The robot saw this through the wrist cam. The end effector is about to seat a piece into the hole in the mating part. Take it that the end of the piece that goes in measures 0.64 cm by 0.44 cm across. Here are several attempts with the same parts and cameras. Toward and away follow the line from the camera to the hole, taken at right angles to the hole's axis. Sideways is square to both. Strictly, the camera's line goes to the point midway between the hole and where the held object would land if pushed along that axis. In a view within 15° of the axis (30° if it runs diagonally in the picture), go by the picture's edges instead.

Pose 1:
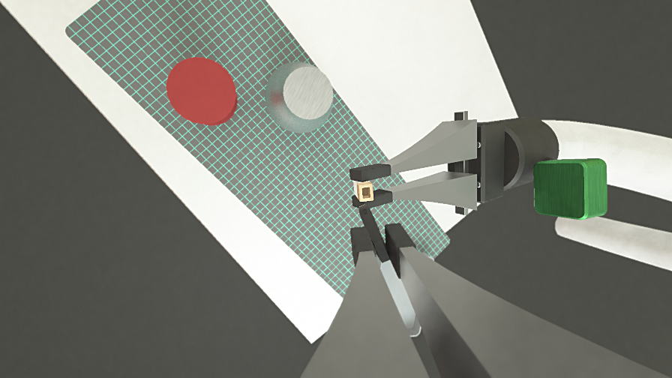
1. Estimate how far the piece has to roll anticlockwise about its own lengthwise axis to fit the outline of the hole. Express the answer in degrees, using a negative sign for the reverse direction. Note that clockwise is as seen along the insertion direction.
-18
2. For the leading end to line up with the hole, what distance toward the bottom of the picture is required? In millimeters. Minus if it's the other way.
-9.3
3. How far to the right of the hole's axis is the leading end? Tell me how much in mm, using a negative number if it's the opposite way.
-2.4
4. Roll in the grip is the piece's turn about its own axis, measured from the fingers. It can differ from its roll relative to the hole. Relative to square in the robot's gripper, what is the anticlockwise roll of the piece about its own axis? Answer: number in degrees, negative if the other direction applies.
18
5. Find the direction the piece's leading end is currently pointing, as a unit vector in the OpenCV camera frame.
[-0.04, -0.24, 0.97]

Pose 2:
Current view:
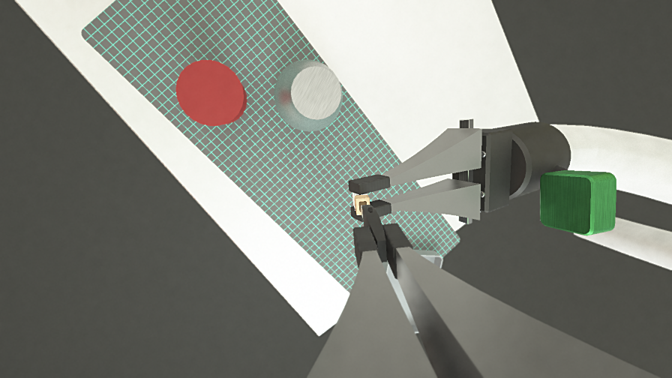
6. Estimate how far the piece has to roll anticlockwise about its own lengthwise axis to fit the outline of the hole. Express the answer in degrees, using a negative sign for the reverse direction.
0
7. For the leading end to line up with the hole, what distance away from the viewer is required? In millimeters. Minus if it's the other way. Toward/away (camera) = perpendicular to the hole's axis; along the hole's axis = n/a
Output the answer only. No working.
0.0
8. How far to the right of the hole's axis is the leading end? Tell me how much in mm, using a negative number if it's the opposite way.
0.0
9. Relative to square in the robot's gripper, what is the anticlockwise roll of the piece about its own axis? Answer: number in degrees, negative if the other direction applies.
0
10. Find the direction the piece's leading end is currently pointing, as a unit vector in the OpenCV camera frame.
[-0.04, -0.24, 0.97]

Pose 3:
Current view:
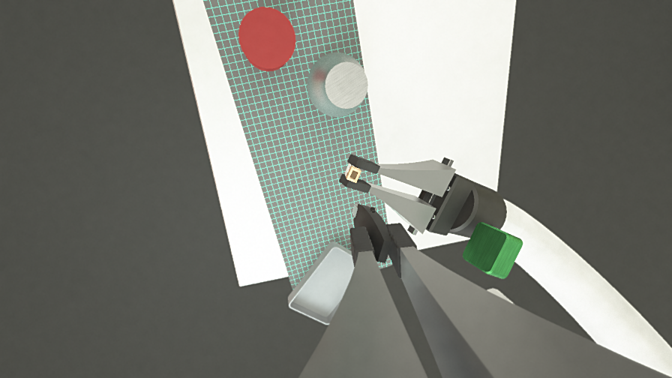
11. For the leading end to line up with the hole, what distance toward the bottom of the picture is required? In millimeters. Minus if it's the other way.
-7.8
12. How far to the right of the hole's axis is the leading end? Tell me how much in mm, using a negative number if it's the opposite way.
-5.0
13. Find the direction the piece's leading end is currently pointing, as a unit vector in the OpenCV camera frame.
[-0.14, -0.25, 0.96]
